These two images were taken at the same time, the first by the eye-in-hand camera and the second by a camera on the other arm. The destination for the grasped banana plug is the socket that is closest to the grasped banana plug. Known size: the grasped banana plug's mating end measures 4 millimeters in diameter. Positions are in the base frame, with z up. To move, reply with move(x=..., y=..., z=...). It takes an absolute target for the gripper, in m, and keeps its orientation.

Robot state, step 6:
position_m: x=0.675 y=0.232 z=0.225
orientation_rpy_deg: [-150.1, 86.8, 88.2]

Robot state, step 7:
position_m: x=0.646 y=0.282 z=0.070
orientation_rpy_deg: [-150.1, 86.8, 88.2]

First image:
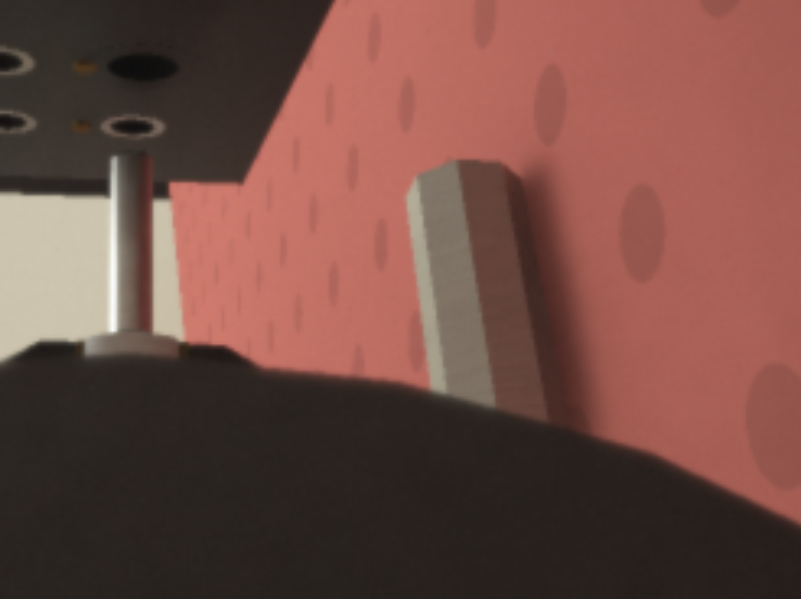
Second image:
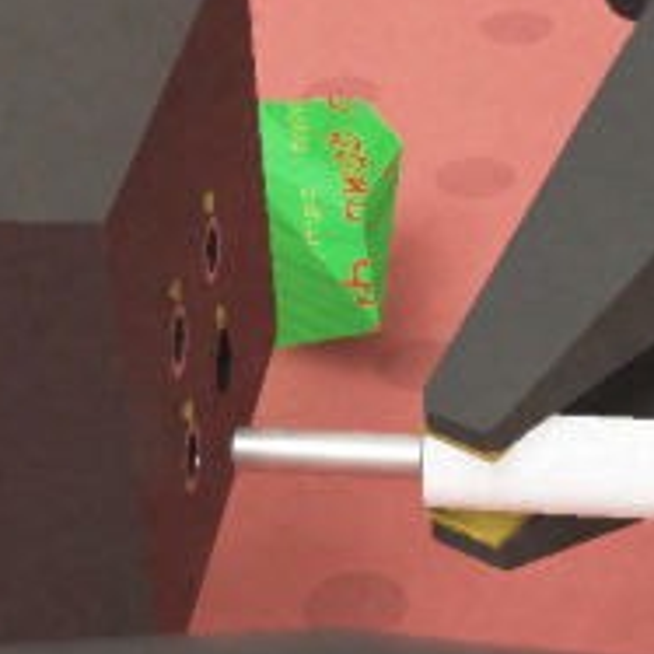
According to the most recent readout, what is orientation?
[-150.1, 86.8, 88.2]
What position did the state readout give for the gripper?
x=0.646 y=0.282 z=0.070
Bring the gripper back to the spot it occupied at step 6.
move(x=0.675, y=0.232, z=0.225)
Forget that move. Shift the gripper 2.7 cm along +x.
move(x=0.673, y=0.282, z=0.070)
